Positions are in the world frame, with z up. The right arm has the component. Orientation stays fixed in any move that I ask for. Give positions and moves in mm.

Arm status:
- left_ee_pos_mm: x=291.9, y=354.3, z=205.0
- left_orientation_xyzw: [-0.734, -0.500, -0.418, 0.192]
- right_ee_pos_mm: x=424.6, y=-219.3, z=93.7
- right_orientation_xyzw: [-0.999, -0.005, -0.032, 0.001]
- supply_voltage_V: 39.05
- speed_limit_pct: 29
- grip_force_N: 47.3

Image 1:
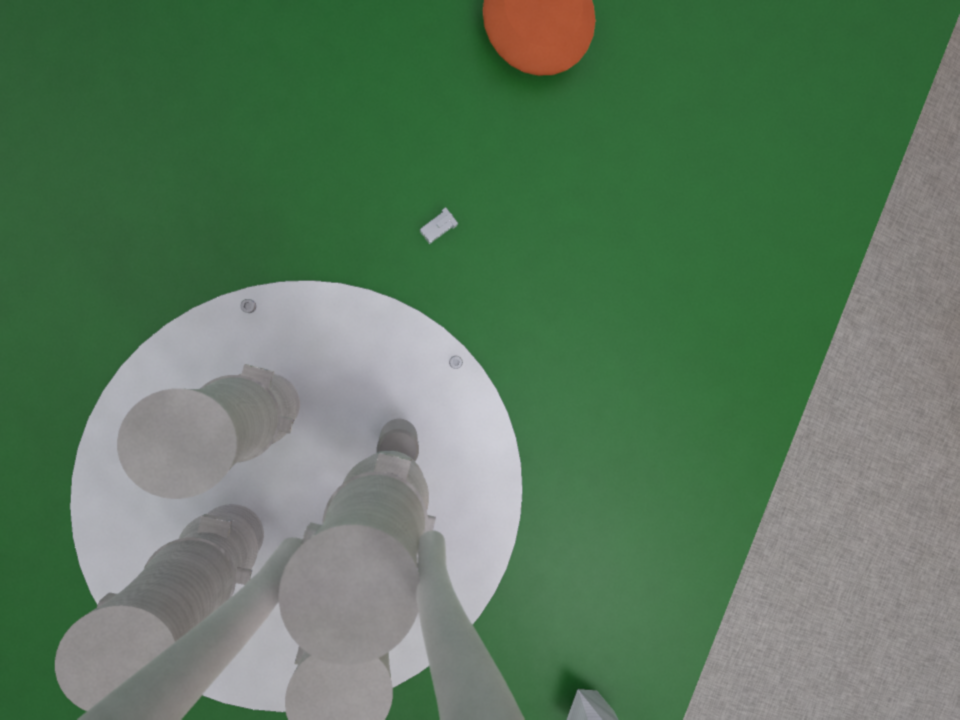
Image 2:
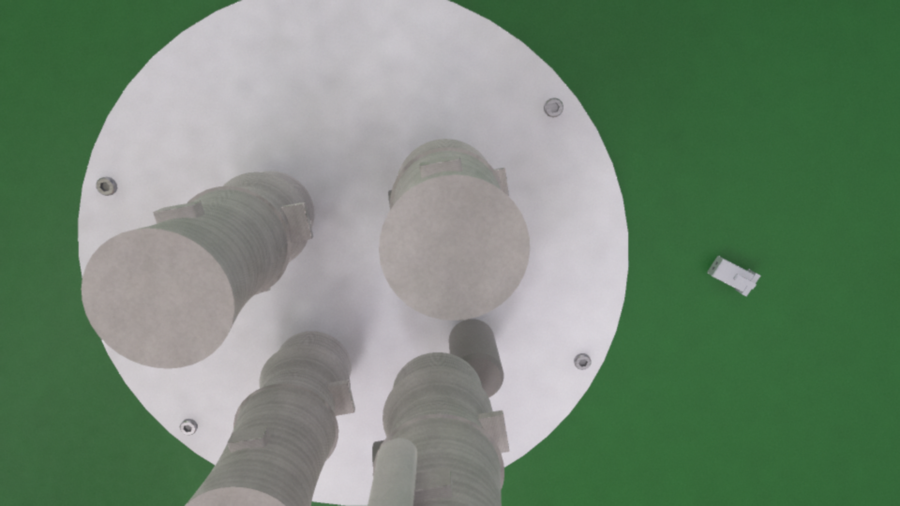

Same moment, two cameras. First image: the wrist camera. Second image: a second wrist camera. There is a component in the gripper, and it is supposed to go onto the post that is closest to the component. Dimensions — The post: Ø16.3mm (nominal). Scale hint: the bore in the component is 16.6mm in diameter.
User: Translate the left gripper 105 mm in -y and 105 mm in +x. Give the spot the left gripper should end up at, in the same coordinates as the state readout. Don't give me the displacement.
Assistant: x=396.9, y=249.3, z=205.0
